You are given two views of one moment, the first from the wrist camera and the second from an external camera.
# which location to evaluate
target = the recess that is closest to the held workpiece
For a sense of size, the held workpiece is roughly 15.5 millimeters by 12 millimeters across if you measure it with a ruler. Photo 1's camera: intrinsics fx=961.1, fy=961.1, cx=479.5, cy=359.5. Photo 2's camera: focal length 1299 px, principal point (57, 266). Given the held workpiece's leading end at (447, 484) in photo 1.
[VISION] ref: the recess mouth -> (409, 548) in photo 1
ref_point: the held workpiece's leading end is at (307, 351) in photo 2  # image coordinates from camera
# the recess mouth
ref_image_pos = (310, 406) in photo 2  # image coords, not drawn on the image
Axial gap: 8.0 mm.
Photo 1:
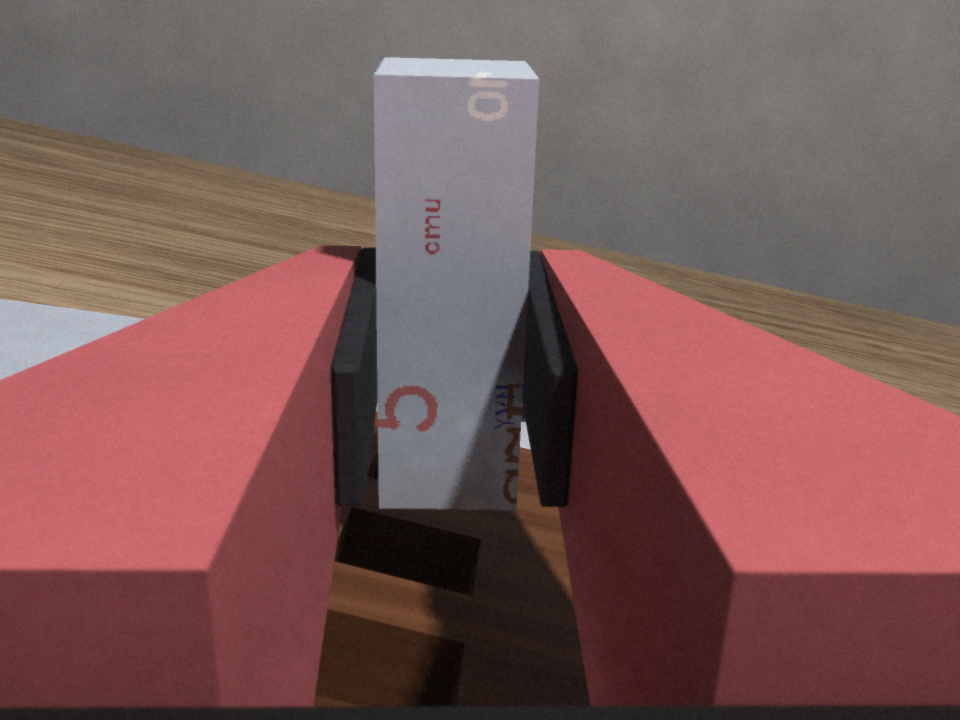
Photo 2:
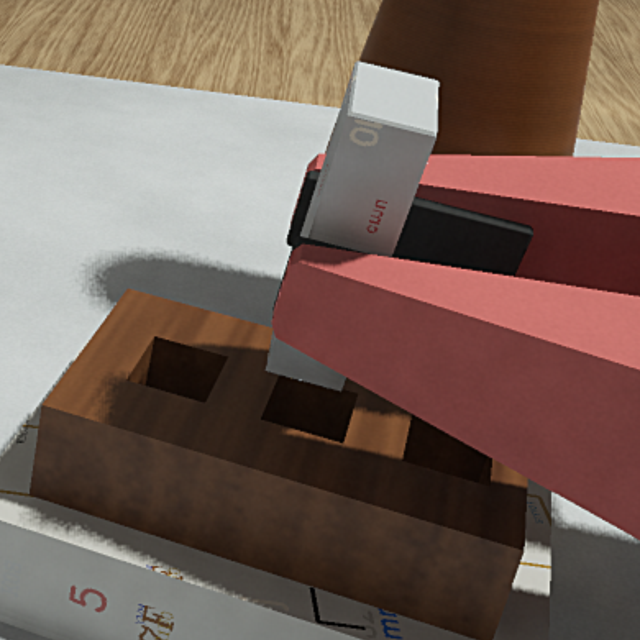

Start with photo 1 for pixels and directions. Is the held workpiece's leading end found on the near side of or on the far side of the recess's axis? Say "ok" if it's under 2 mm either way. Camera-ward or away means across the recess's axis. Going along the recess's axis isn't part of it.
Far side

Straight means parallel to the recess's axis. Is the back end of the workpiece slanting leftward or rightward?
It slants leftward.

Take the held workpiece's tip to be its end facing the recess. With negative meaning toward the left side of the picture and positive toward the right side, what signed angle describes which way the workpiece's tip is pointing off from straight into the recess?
+11°

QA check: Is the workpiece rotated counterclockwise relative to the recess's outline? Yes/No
Yes

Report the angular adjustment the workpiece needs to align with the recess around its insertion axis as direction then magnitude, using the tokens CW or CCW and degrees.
CW 7

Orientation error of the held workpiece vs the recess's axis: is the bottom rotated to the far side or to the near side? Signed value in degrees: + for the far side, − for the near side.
+5

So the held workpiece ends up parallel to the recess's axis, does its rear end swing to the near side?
No

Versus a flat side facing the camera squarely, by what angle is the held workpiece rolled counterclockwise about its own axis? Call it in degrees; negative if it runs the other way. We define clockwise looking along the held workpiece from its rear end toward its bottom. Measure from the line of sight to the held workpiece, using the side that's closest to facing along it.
+1
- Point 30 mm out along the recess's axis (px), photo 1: (466, 312)
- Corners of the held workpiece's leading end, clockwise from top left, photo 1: (388, 461), (506, 462), (512, 510), (383, 509)
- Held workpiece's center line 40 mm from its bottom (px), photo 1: (454, 145)
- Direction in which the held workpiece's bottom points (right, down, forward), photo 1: [-0.03, 0.92, 0.39]
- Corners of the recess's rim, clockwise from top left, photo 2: (280, 371), (358, 393), (343, 443), (260, 419)
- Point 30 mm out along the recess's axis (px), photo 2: (352, 238)
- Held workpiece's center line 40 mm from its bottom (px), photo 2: (378, 143)
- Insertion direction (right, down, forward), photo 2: [-0.12, 0.89, 0.44]
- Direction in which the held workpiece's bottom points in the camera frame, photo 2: [-0.13, 0.77, 0.62]
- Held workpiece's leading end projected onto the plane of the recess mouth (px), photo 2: (296, 393)
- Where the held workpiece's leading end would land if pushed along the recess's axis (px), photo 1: (433, 542)
